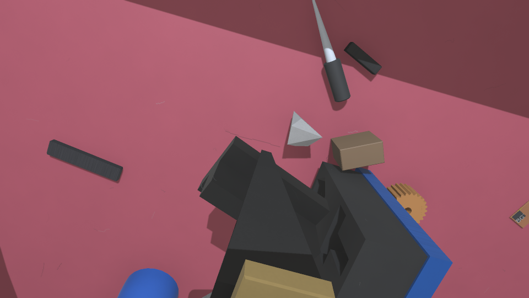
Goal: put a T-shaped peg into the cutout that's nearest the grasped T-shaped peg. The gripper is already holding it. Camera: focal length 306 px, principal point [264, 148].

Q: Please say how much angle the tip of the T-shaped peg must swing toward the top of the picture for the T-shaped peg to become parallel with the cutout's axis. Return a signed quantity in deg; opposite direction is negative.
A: 16.3

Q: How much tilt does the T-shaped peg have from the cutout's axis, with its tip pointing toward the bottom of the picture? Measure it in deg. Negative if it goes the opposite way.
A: 16.3

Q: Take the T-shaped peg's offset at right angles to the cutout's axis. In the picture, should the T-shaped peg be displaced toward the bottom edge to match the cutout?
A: Yes

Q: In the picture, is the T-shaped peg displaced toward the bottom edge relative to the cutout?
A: No

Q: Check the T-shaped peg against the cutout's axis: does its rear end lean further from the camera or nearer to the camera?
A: nearer

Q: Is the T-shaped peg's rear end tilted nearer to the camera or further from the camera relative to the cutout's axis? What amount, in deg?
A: nearer, 9.6°

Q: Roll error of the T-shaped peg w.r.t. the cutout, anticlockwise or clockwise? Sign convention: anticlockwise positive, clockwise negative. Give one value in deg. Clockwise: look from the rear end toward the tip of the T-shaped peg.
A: -4.8

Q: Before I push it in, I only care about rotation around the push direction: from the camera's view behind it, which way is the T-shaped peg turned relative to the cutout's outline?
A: Clockwise
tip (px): [310, 237]
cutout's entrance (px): [336, 246]
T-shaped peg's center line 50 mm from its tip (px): [250, 197]
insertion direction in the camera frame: [0.95, 0.29, 0.11]
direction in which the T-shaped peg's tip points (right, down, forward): [0.80, 0.57, 0.20]
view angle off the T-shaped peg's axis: 62.8°

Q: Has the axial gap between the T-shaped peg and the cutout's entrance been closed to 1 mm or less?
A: no
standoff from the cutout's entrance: 17.8 mm
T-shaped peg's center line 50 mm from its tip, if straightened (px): [239, 217]
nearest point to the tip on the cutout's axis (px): [311, 239]
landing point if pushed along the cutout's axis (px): [335, 244]
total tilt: 18.9°
